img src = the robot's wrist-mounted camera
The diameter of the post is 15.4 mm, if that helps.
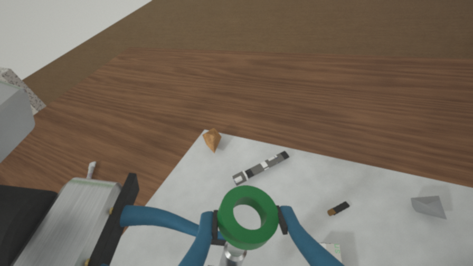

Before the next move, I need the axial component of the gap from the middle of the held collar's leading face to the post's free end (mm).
38.3 mm

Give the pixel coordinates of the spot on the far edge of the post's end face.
[238, 239]

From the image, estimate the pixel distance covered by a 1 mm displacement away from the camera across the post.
1.5

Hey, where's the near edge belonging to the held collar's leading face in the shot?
[235, 247]

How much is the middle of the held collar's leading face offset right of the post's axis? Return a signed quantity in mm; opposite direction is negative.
-0.5

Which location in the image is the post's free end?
[236, 247]

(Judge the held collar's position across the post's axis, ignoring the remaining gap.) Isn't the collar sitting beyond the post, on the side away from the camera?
No

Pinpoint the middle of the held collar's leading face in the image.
[245, 220]

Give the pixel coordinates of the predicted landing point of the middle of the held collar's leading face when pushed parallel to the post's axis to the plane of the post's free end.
[234, 249]

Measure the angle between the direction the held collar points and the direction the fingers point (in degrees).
55.7 degrees

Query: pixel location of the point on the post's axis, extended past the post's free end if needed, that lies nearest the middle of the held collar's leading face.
[246, 218]

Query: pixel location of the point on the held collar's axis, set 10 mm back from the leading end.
[250, 212]

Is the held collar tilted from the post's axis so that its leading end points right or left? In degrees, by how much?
left, 6.5 degrees

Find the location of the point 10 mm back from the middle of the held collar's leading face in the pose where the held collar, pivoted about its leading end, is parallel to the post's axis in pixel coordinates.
[248, 210]

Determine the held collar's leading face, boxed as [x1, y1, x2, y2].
[216, 194, 272, 250]

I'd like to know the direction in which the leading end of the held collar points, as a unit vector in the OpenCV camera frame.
[-0.24, 0.65, 0.72]
